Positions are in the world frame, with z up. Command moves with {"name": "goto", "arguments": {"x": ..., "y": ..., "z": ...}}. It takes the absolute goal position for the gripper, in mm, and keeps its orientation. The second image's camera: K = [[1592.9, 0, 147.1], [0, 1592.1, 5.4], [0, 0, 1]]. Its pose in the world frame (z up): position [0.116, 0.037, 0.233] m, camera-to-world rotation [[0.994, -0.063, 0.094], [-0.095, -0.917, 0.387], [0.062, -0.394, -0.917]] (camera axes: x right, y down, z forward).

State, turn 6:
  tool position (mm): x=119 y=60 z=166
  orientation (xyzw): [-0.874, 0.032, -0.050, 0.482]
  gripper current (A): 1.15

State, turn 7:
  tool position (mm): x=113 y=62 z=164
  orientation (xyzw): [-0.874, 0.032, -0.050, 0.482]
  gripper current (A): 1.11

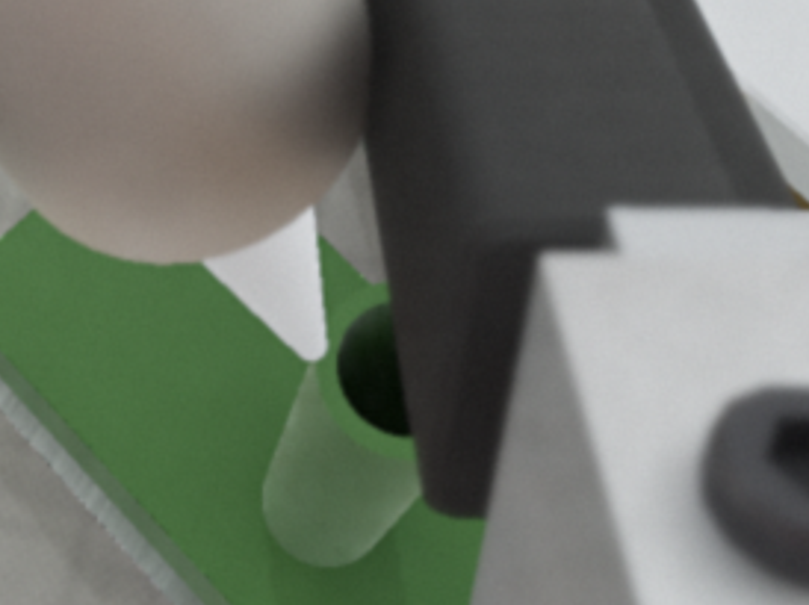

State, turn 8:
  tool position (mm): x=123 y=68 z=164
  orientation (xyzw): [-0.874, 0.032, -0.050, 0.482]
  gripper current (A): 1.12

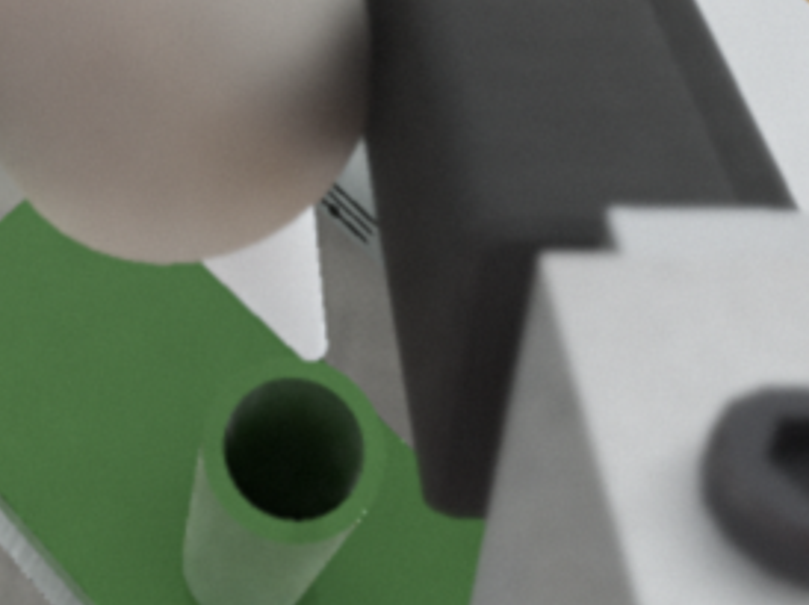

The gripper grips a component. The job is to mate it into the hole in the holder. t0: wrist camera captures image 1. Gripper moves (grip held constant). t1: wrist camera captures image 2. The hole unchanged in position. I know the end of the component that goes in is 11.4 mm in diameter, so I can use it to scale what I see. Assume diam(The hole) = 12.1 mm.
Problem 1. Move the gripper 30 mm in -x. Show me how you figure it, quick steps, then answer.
Now at x=123 y=68 z=164
Move by x=-30 y=0 z=0
x: 123 - 30 = 93
y: 68 + 0 = 68
z: 164 + 0 = 164
=> {"name": "goto", "arguments": {"x": 93, "y": 68, "z": 164}}
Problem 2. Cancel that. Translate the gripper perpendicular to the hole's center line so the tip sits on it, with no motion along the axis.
{"name": "goto", "arguments": {"x": 123, "y": 64, "z": 164}}
